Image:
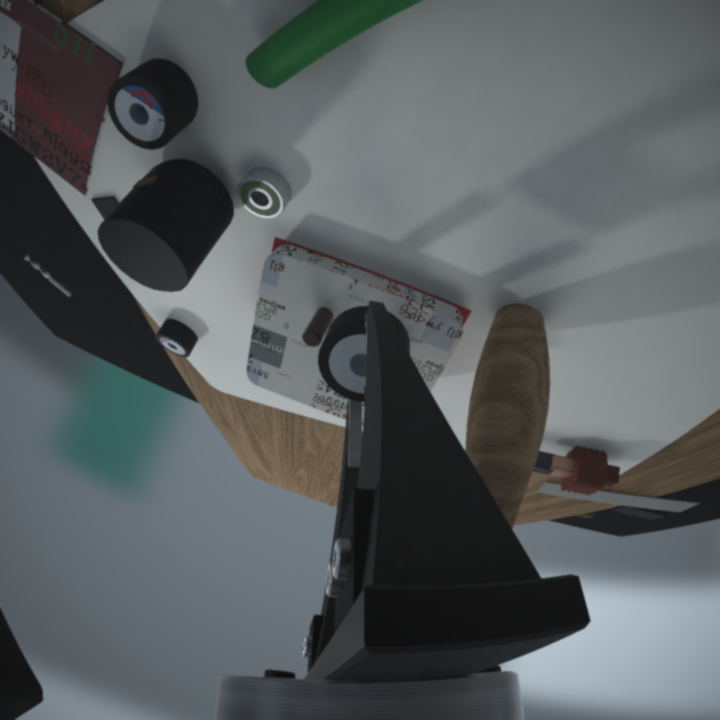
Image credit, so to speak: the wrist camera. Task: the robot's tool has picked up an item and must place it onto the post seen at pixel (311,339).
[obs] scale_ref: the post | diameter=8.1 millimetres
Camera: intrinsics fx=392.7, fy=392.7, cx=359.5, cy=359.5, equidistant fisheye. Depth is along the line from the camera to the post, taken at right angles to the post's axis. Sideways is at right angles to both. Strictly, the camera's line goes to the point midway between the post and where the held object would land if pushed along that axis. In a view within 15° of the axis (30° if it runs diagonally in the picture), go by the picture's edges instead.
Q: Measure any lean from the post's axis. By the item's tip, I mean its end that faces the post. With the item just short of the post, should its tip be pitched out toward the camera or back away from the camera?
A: Out toward the camera
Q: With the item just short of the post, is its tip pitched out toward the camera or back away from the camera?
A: Back away from the camera
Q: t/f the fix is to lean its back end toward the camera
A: false
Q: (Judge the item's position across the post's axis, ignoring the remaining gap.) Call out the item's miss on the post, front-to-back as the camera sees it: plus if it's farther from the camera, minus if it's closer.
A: -10.8 mm
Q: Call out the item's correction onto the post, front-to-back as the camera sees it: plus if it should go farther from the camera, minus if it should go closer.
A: +10.8 mm
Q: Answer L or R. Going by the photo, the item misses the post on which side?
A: R
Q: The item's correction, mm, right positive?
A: -20.8 mm
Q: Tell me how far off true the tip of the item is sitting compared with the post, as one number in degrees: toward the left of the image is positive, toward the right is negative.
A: 2°
